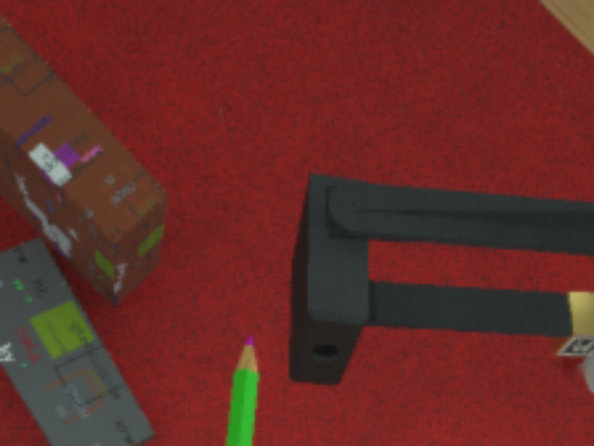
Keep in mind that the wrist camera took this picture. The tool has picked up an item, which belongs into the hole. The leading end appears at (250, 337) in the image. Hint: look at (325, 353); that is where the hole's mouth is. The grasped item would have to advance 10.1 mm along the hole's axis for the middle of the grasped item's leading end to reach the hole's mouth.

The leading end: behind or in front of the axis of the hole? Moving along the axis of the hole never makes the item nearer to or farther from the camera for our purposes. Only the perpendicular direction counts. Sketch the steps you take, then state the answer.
Leading end at (250, 337), hole at (325, 353)
Gap along the axis ≈ 10.1 mm
Pushed straight in, it lands at (251, 305)
Its miss has a component of 44.1 px toward the viewer
Scale that way ≈ 1.8 px/mm
Offset = 44.1 / 1.8 = 24.5 mm
=> in front

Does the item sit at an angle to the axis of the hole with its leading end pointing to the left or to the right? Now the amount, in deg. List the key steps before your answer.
Leading end at (250, 337)
20 mm back along its center line: (243, 402)
If it were straight, that would be at (247, 402)
The difference has a component of 4.6 px to the left
At about 3.62 px/mm, that's 4.6 / 3.62 = 1.3 mm
Its back end leans asin(1.3 / 20) = 4° that way, so its leading end points to the right
=> right, 4°

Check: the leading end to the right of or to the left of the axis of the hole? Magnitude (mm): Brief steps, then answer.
Leading end at (250, 337), hole at (325, 353)
Gap along the axis ≈ 10.1 mm
Pushed straight in, it lands at (251, 305)
Its miss has a component of 74.8 px to the left
Scale that way ≈ 3.27 px/mm
Offset = 74.8 / 3.27 = 22.9 mm
=> left, 22.9 mm
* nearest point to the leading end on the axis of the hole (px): (325, 381)
